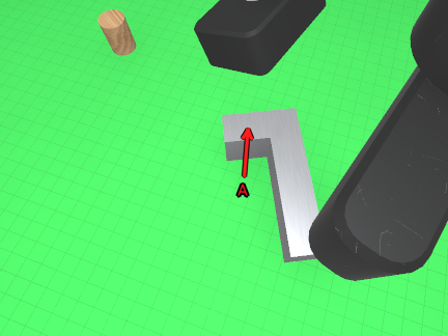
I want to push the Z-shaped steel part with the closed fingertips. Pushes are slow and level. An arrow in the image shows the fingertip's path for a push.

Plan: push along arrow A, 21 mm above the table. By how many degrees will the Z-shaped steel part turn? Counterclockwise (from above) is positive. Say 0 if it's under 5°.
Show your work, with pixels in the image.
The push goes from (244, 175) to (247, 129).
In the image, it goes mostly up.
The center of mass is at (290, 183).
The push's line passes left of the center of mass.
Pushing up, left of the center of mass, turns it clockwise.
Answer: -13
